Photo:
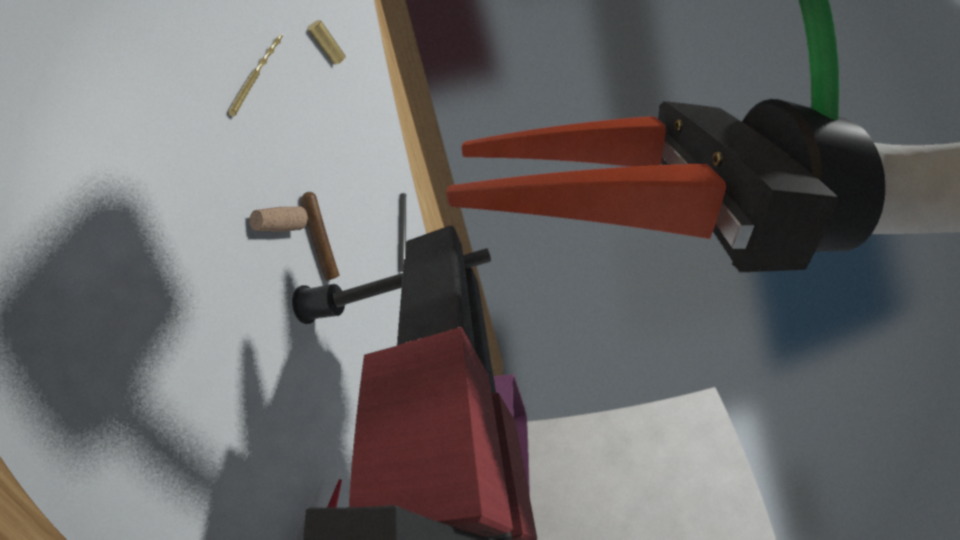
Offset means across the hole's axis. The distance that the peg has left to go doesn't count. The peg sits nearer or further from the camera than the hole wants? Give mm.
Nearer, 4 mm.
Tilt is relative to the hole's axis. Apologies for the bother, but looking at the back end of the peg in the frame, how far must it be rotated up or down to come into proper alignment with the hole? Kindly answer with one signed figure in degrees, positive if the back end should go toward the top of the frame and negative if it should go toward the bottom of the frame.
-8°
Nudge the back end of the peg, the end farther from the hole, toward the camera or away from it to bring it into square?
Toward the camera
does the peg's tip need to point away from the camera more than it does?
yes
